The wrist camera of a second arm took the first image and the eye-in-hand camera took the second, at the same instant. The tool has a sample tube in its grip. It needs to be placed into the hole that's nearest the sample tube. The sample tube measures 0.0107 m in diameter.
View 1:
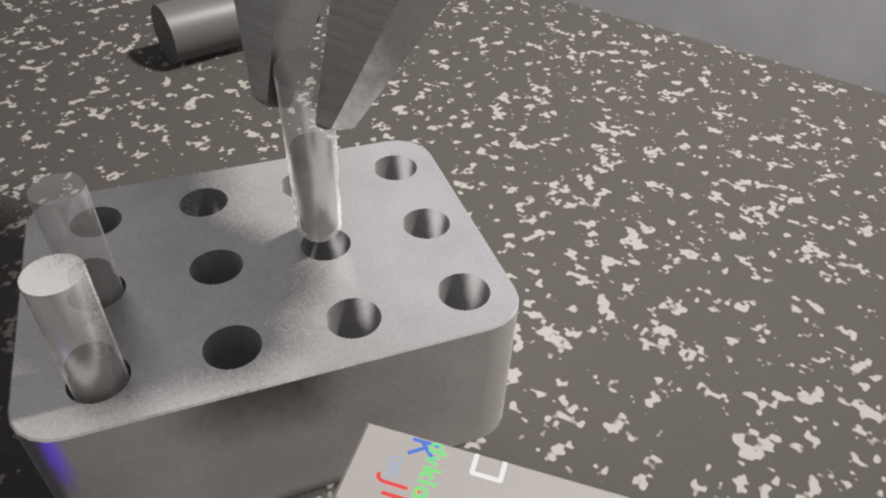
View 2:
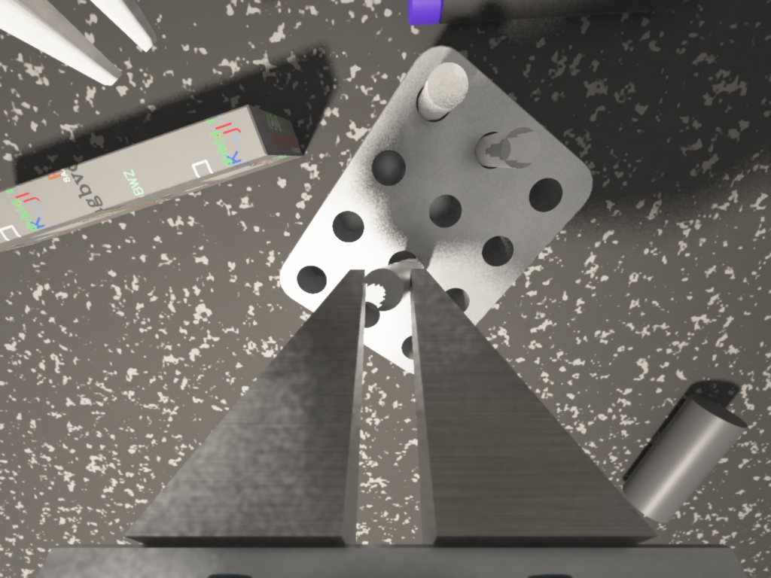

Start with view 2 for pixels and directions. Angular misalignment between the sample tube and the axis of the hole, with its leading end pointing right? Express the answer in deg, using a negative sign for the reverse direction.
9
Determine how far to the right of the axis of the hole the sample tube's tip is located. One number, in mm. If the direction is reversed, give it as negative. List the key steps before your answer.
Leading end at (411, 272), hole at (403, 265)
Gap along the axis ≈ 3.4 mm
Pushed straight in, it lands at (410, 269)
Its miss has a component of 6.8 px right
Scale that way ≈ 2.54 px/mm
Offset = 6.8 / 2.54 = 2.7 mm
So: 2.7
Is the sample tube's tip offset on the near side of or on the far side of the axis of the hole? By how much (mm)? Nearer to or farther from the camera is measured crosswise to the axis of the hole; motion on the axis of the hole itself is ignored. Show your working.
View 2: leading end at (411, 272), hole at (403, 265)
View 1: leading end at (319, 225), hole at (325, 244)
Let g be the gap along the axis, d the offset away from view 2's camera, and s the offset to the right in view 2
s ≈ 2.7 mm
In view 2 it looks 2.9 mm out along the axis: 0.29 g + 0.96 d - 0.03 s = 2.9
In view 1 it looks 4.7 mm out along the axis: 0.76 g + 0.54 d + 0.35 s = 4.7
Solving: g = 3.5 mm, d = 2.1 mm
So: Far side, 2.1 mm
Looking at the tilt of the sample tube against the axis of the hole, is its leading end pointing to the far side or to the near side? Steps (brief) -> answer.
Leading end at (411, 272)
50 mm back along its center line: (383, 289)
If it were straight, that would be at (424, 331)
The difference has a component of 45.1 px to the near side
At about 3.65 px/mm, that's 45.1 / 3.65 = 12.4 mm
Its back end leans asin(12.4 / 50) = 14° that way, so its leading end points to the far side
So: Far side
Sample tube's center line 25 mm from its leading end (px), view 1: (312, 161)
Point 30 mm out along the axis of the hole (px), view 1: (315, 139)
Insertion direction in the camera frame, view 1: [-0.03, 0.75, 0.66]
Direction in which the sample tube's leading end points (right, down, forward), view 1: [-0.09, 0.53, 0.85]
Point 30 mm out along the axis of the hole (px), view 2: (407, 292)
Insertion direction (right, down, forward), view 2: [0.01, -0.34, 0.94]
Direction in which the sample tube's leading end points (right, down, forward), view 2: [0.21, -0.13, 0.97]
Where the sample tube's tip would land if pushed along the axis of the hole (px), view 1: (320, 236)
